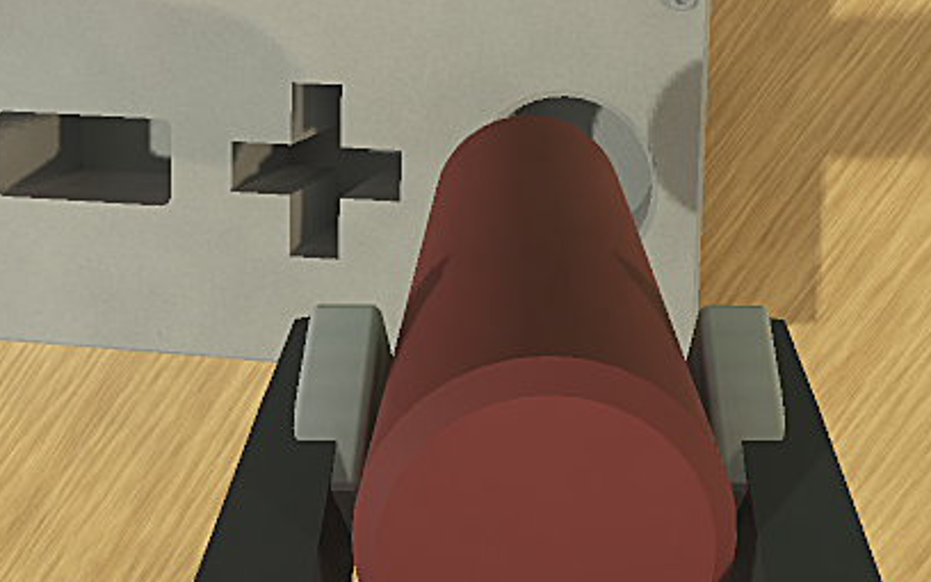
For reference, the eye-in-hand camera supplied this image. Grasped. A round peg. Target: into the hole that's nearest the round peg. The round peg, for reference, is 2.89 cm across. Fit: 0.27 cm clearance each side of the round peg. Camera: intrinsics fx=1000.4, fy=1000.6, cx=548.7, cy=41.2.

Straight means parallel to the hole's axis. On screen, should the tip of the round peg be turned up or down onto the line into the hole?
down
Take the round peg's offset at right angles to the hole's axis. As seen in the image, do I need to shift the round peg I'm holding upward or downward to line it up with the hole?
downward
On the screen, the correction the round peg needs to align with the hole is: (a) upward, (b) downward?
(b) downward
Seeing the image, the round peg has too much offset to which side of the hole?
The left
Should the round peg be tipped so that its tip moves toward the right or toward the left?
Its tip should move toward the right.
